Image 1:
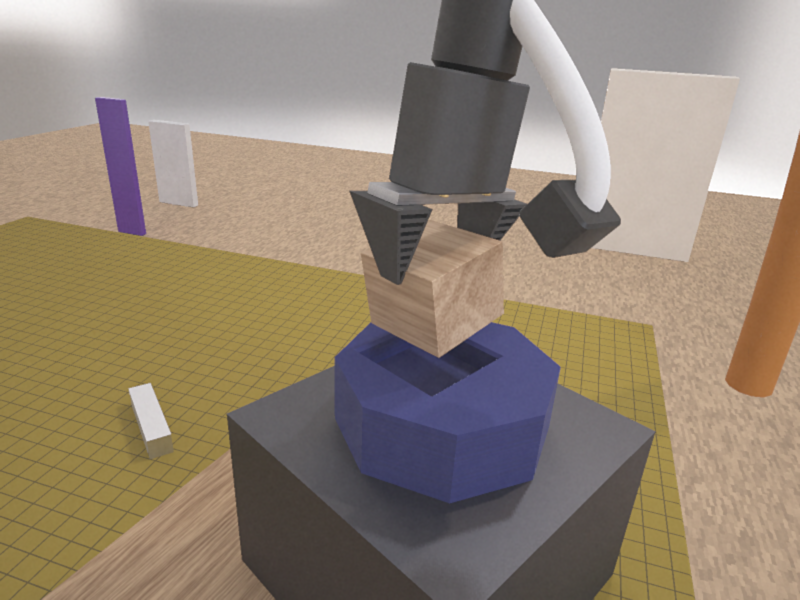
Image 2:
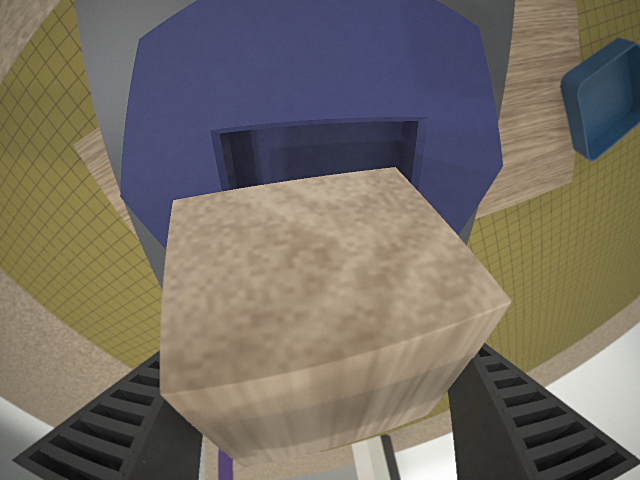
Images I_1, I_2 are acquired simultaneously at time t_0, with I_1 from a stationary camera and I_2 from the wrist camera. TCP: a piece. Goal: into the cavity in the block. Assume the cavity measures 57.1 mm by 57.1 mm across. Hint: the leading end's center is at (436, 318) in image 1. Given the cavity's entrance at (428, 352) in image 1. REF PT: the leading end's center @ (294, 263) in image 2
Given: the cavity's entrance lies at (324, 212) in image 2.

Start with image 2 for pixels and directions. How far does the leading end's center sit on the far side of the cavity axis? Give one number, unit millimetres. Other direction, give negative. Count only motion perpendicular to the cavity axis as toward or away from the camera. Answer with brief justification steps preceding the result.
Image 2: leading end at (294, 263), cavity at (324, 212)
Image 1: leading end at (436, 318), cavity at (428, 352)
Let g be the gap along the axis, d the offset away from image 2's camera, and s the offset to the right in image 2
s ≈ -11.3 mm
In image 2 it looks 12.0 mm out along the axis: 0.57 g + 0.82 d + 0.08 s = 12.0
In image 1 it looks 20.1 mm out along the axis: 0.86 g + 0.31 d - 0.41 s = 20.1
Solving: g = 16.4 mm, d = 4.3 mm
Final answer: +4.3

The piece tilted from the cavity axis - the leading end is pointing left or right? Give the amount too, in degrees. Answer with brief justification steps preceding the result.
Leading end at (294, 263)
30 mm back along its center line: (324, 354)
If it were straight, that would be at (303, 355)
The difference has a component of 21.4 px right
At about 4.5 px/mm, that's 21.4 / 4.5 = 4.8 mm
Its back end leans asin(4.8 / 30) = 9° that way, so its leading end points left
Final answer: 9 degrees left

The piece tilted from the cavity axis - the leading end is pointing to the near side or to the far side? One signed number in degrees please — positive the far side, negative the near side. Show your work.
If it were straight, the piece would be seen about 43° from end-on
It's seen about 46° from end-on
Its back end leans 46 - 43 = 3° to the far side, so its leading end points to the near side
Final answer: -3

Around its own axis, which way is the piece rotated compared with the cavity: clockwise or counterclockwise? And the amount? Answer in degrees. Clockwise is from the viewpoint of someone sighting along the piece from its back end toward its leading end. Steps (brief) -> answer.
Across its leading end, its midline runs from (199, 281) to (382, 246)
Matched to the cavity, that would run from (200, 282) to (382, 244)
So it's rolled about 2° clockwise
Final answer: 2 degrees clockwise

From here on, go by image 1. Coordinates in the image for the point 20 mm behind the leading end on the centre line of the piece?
(434, 288)

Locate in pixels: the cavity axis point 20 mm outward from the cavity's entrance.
(431, 322)

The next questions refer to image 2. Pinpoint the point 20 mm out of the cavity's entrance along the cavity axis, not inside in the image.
(334, 254)

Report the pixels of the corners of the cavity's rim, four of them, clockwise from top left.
(218, 135), (421, 123), (400, 268), (249, 284)

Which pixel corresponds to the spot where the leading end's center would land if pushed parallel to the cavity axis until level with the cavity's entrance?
(291, 228)

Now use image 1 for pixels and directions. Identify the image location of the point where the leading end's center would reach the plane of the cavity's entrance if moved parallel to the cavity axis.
(434, 343)

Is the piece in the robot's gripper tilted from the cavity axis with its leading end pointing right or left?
right

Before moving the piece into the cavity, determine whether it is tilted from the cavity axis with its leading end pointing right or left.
right
